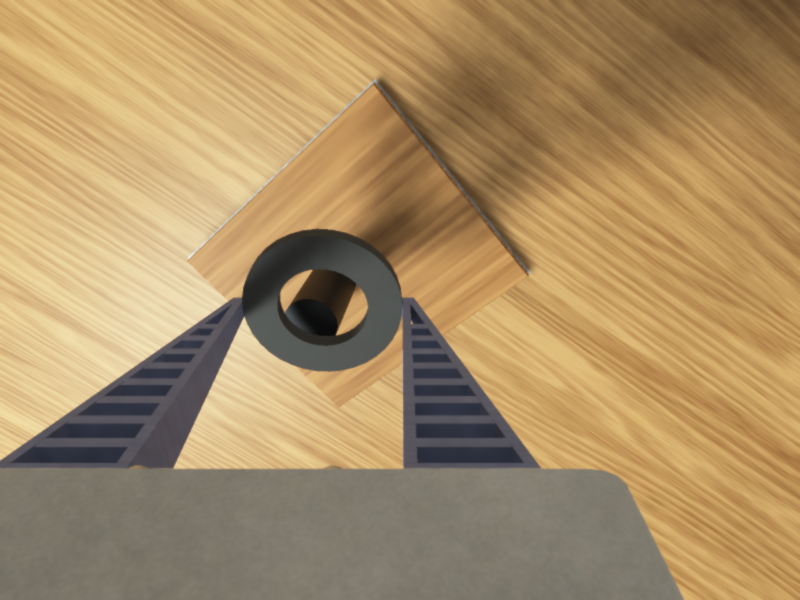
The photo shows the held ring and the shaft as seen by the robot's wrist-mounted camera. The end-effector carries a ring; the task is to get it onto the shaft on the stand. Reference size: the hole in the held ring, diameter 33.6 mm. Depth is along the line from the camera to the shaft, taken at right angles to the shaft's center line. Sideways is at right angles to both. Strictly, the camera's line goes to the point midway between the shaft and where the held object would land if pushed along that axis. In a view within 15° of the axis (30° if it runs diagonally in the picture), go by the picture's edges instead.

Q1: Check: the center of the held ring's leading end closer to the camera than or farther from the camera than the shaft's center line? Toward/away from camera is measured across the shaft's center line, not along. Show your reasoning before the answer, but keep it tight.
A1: Leading end at [324, 300], shaft at [310, 324]
Gap along the axis ≈ 8.1 mm
Pushed straight on, it lands at [329, 291]
Its miss has a component of 37.4 px closer to the camera
Scale that way ≈ 2.17 px/mm
Offset = 37.4 / 2.17 = 17.2 mm
Answer: Closer
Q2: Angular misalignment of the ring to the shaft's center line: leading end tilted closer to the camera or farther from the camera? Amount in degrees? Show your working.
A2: Leading end at [324, 300]
10 mm back along its center line: [322, 314]
If it were straight, that would be at [318, 311]
The difference has a component of 1.0 px farther from the camera
At about 2.39 px/mm, that's 1.0 / 2.39 = 0.4 mm
Its tail end leans asin(0.4 / 10) = 2° that way, so its leading end points closer to the camera
Answer: Closer, 2°
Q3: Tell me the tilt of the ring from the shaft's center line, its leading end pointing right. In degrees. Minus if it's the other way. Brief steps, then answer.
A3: Leading end at [324, 300]
10 mm back along its center line: [322, 314]
If it were straight, that would be at [318, 311]
The difference has a component of 4.2 px right
At about 2.75 px/mm, that's 4.2 / 2.75 = 1.5 mm
Its tail end leans asin(1.5 / 10) = 9° that way, so its leading end points left
Answer: -9
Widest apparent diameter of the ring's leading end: 156 px
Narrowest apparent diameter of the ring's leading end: 132 px
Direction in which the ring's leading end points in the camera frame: [-0.03, -0.51, 0.86]
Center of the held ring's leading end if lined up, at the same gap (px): [305, 333]
